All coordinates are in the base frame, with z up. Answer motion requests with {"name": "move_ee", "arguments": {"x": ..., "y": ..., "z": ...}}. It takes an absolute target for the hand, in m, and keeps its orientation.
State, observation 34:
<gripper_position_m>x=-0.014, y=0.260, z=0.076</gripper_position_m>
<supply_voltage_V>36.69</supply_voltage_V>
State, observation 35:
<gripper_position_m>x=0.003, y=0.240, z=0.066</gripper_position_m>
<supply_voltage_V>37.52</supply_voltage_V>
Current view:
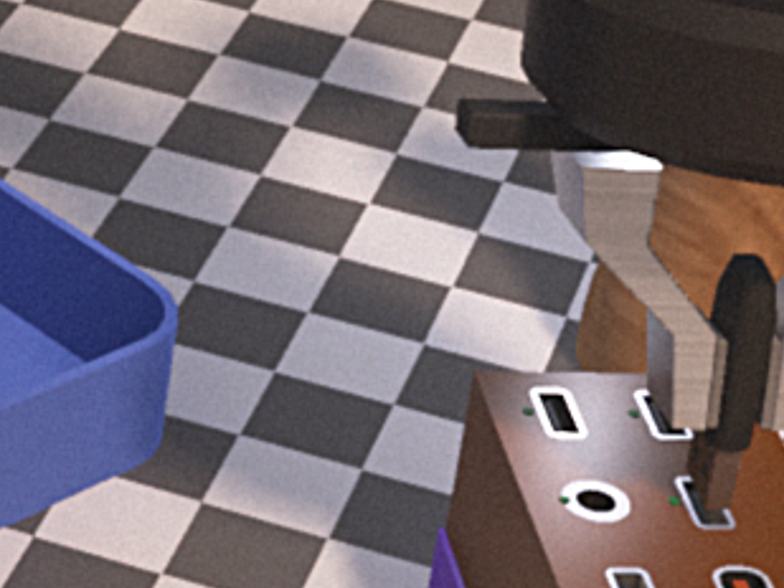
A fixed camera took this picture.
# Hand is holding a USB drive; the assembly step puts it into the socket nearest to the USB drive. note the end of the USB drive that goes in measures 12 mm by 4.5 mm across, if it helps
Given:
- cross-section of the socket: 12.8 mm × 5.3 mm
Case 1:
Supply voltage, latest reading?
37.52 V
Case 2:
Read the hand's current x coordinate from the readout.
0.003
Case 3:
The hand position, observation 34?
x=-0.014, y=0.260, z=0.076
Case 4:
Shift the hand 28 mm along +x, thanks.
{"name": "move_ee", "arguments": {"x": 0.031, "y": 0.240, "z": 0.066}}
